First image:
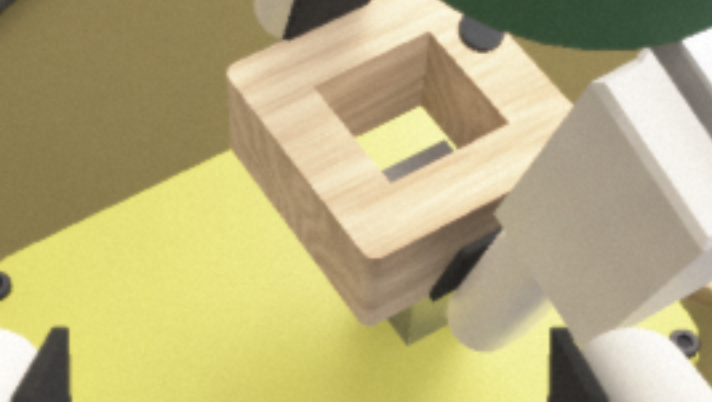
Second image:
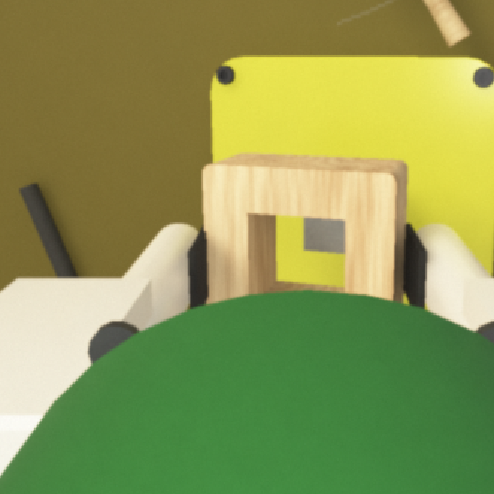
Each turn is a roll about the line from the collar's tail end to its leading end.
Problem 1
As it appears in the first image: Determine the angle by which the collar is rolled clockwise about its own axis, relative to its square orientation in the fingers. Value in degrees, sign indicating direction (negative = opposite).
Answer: 0

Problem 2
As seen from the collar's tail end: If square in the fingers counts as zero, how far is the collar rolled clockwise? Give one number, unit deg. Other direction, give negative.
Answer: 0
